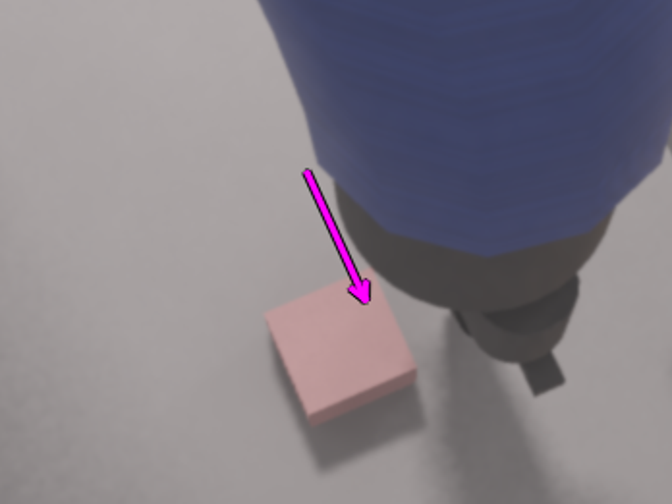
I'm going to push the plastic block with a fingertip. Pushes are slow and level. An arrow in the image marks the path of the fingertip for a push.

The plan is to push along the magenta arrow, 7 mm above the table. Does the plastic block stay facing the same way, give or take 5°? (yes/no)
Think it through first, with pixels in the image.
The push goes from (307, 172) to (365, 299).
In the image, it goes mostly down.
The center of mass is at (341, 347).
The push's line passes right of the center of mass.
Pushing down, right of the center of mass, turns it clockwise.
Answer: no
